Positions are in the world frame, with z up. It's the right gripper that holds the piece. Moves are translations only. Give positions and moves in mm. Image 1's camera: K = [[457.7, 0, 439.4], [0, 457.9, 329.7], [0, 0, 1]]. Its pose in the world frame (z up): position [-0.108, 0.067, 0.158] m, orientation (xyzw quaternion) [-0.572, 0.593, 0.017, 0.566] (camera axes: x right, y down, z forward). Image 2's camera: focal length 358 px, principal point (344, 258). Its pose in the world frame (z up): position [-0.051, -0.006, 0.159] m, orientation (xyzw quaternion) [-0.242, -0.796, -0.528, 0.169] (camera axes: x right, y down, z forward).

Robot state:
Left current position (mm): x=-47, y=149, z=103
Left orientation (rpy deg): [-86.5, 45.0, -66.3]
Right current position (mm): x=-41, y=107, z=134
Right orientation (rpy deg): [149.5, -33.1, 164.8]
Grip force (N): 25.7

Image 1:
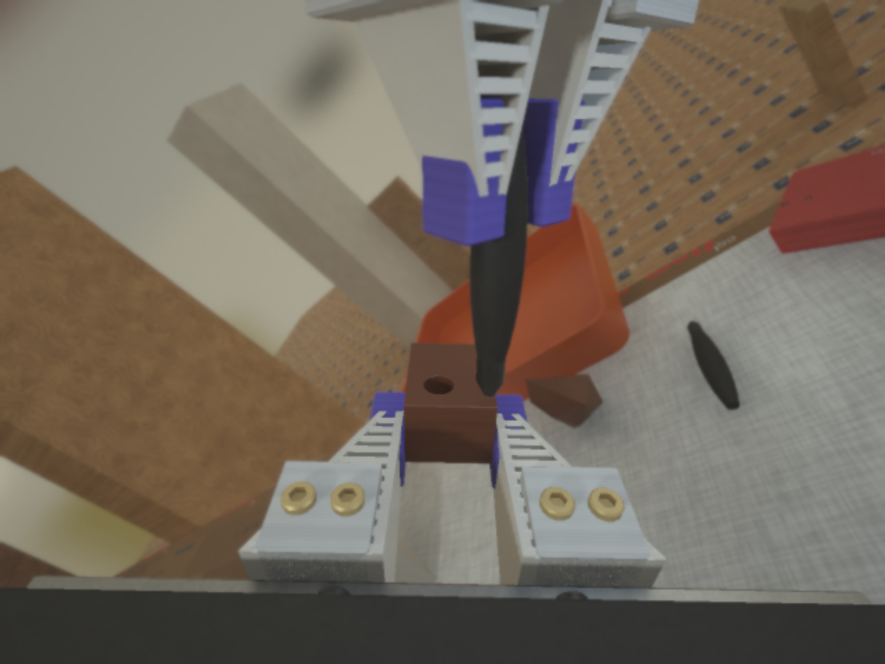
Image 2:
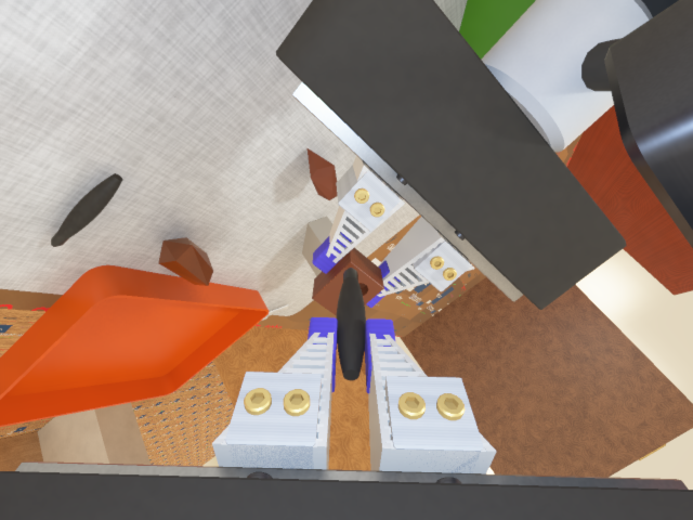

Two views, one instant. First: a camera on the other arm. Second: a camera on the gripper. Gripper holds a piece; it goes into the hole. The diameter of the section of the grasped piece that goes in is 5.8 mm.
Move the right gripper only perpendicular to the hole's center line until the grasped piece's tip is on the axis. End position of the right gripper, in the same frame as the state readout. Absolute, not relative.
x=-39, y=116, z=141
